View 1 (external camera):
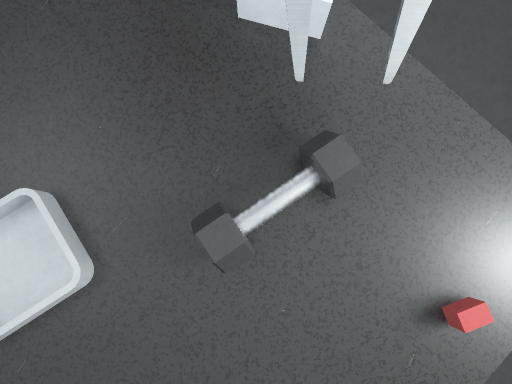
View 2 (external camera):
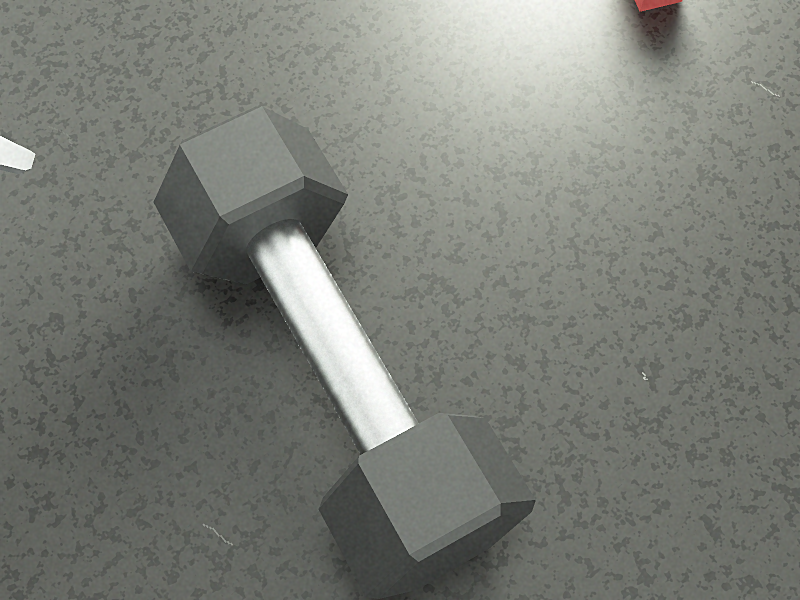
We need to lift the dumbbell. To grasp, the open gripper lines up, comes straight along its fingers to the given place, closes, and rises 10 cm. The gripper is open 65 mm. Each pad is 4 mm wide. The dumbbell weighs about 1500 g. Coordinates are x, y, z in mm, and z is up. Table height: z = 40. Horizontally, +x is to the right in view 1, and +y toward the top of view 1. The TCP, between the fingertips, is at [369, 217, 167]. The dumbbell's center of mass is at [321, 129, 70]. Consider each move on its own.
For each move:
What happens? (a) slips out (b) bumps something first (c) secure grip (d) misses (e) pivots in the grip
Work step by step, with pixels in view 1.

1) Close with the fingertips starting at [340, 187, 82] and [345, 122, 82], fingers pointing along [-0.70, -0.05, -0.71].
Open fingertips: [295, 144] and [301, 205]
Their height above the table: 42 mm
Way in: clear.
The fingers overlap it by 27 mm from their tips.
They meet a corner or a slope.
That's too steep for friction to hold.
Answer: a

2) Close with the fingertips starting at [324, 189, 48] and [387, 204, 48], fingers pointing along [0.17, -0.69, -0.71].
Open fingertips: [278, 150] and [332, 137]
Their height above the table: 8 mm
Way in: clear.
Between the pads: nothing. They close 4 mm to the side of it.
Answer: d
